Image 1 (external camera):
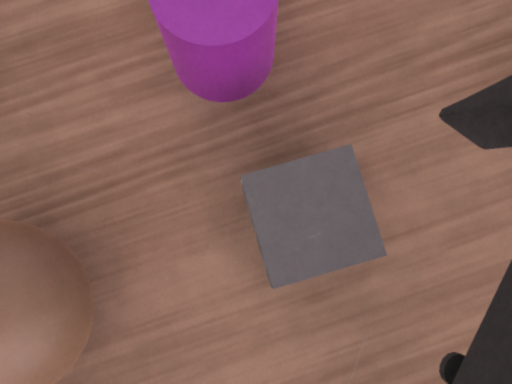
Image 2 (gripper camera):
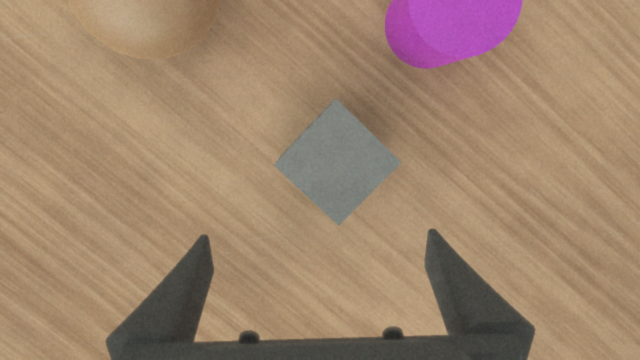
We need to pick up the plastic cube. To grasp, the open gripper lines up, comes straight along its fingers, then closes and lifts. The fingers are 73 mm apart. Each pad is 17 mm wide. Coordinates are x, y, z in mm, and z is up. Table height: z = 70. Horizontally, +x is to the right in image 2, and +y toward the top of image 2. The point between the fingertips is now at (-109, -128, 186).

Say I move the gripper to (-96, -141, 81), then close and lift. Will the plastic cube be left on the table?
Yes

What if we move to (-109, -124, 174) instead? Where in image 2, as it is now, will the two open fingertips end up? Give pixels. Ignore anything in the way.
(218, 231) and (418, 226)

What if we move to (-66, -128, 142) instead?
(333, 220) and (501, 216)

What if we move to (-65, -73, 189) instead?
(343, 87) and (574, 82)

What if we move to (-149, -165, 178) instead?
(111, 344) and (310, 338)

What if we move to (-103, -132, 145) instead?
(247, 230) and (417, 226)

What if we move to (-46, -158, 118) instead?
(371, 266) and (518, 262)

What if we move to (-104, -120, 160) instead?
(238, 211) and (425, 206)

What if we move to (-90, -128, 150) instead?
(277, 225) and (452, 221)
